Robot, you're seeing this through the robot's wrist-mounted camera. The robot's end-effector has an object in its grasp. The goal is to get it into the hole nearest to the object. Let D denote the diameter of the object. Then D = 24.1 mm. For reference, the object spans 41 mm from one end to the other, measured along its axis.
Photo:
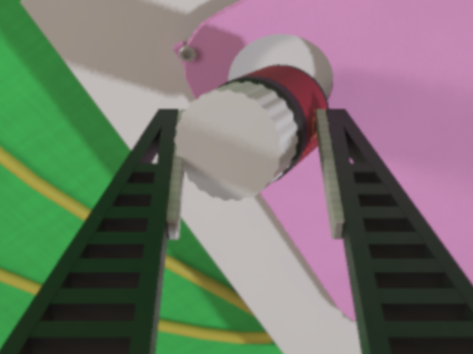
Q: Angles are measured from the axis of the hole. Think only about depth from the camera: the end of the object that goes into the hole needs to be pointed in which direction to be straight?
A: Toward the camera
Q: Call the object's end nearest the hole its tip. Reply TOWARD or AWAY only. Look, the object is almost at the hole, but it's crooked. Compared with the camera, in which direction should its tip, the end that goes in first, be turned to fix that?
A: TOWARD
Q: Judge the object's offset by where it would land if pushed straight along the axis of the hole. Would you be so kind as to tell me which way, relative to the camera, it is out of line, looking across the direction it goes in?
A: Away from the camera
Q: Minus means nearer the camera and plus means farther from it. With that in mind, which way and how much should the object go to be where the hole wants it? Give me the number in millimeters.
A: -1 mm
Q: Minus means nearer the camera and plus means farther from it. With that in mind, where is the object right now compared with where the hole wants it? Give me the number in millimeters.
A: +1 mm
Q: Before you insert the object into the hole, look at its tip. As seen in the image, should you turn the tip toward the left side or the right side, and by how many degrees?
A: The left side, 17 degrees
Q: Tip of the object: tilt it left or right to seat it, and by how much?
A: Left by 17°
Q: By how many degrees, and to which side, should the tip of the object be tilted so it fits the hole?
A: 17° to the left
